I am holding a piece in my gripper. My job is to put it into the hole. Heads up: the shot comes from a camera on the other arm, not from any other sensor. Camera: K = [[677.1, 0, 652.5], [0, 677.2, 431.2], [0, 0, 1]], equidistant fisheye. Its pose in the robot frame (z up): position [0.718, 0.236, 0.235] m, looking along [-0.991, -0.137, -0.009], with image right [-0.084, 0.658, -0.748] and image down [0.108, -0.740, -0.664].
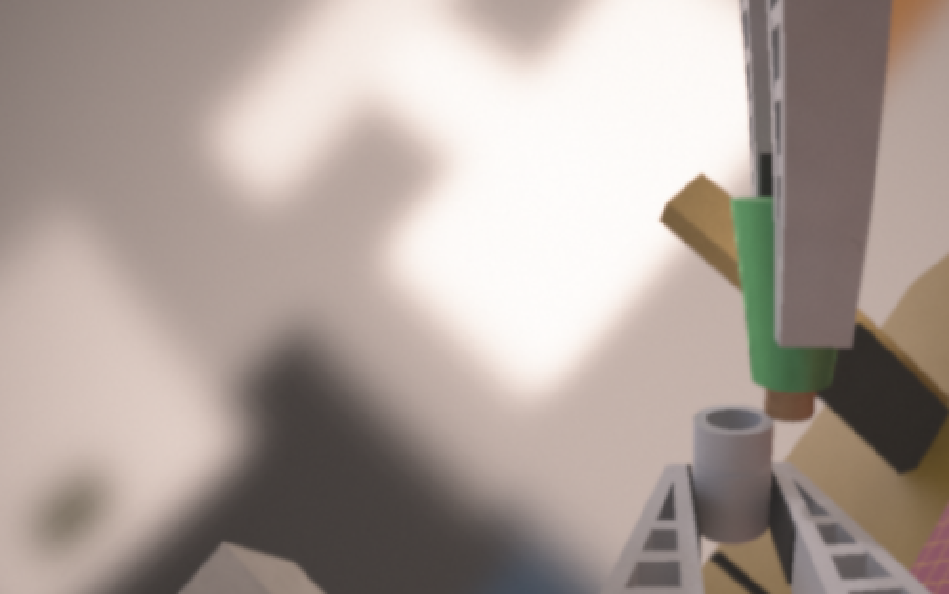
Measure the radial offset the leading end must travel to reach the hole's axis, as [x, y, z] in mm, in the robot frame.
[-4.1, -5.5, 8.2]
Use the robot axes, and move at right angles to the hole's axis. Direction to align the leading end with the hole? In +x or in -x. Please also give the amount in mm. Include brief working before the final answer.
Move right ≈ -10.2 mm, along [0.08, 0.64, -0.77]
Move away from the camera ≈ 3.5 mm, along [-0.95, 0.27, 0.13]
x: -10.2 × 0.08 + 3.5 × -0.95 = -4.1 mm
Final answer: -x, 4.1 mm
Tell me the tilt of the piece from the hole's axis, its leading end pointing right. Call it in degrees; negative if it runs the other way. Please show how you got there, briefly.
Leading end at (789, 413)
10 mm back along its center line: (792, 360)
If it were straight, that would be at (792, 360)
The difference has a component of 0.0 px right
At about 5.64 px/mm, that's 0.0 / 5.64 = 0.0 mm
Its rear end leans asin(0.0 / 10) = 0° that way
Final answer: 0
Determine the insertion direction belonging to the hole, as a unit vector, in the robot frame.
[-0.29, -0.72, -0.63]
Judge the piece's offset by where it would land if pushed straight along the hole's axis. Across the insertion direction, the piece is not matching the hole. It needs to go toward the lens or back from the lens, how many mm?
Back from the lens, 3.5 mm.
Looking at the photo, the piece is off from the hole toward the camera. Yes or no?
Yes
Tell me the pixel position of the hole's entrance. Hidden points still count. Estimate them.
(734, 418)
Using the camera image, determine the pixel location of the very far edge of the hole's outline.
(735, 408)
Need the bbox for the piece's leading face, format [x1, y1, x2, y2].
[765, 404, 813, 422]
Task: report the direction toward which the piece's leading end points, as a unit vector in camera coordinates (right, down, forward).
[0.02, 0.92, 0.39]
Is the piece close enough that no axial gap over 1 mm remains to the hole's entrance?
No
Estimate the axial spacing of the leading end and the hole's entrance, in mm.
2.9 mm
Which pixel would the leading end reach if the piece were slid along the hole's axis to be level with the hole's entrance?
(788, 428)
